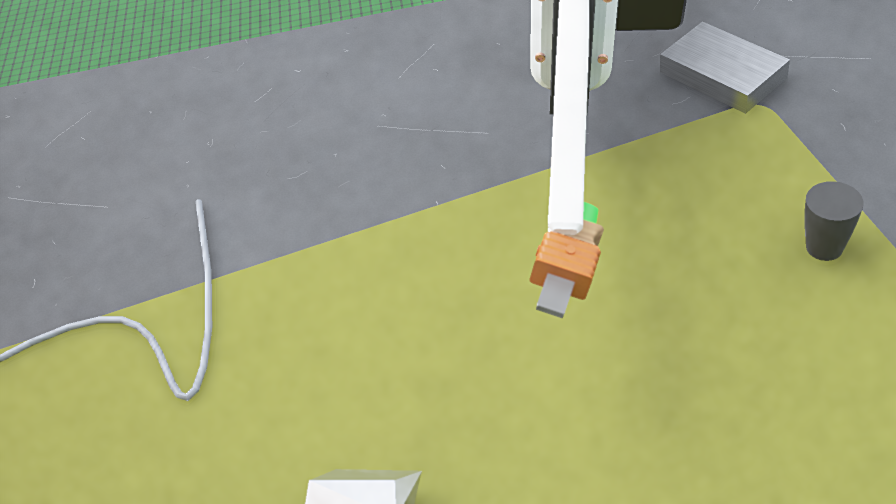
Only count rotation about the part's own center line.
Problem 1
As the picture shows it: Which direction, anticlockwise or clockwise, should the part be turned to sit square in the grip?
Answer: Anticlockwise

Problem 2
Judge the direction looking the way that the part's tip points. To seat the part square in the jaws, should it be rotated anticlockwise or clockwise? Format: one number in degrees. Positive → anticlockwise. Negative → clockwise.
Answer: -10

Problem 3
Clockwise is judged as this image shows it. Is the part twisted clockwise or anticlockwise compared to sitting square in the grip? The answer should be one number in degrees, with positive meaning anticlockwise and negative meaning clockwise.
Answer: -10

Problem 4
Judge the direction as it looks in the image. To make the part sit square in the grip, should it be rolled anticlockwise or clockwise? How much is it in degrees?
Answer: Anticlockwise, 10°
